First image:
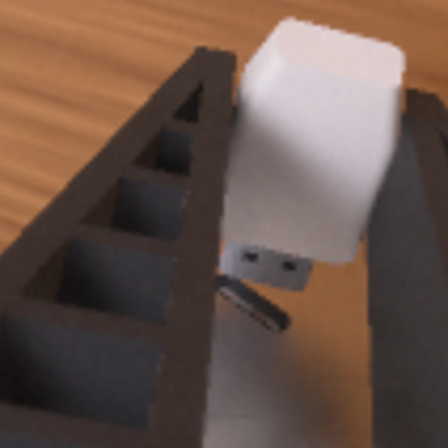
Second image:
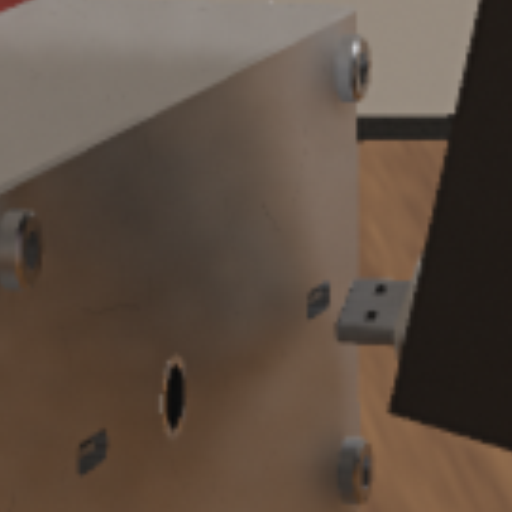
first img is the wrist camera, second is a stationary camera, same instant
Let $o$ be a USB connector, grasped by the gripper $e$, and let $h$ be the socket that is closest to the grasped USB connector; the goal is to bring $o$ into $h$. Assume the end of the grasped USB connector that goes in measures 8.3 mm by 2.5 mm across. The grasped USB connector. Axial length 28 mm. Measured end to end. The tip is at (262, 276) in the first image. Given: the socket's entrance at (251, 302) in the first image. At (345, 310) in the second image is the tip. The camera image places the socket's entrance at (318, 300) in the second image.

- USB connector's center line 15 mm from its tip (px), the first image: (302, 161)
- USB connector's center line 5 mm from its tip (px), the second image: (394, 312)
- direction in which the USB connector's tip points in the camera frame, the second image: [-0.95, -0.01, 0.31]
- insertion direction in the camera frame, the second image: [-0.96, -0.01, 0.27]
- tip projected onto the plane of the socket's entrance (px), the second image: (318, 309)
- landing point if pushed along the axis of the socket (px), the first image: (256, 296)

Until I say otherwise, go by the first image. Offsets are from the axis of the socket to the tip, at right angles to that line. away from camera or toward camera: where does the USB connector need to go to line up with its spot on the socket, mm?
toward camera, 0.9 mm

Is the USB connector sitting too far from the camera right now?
Yes

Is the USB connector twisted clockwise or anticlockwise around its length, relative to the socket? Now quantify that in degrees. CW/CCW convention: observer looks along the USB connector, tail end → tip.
anticlockwise, 32°

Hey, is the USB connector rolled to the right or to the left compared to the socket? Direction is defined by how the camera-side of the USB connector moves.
right

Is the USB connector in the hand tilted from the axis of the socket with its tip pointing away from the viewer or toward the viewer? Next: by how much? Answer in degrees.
away, 1°
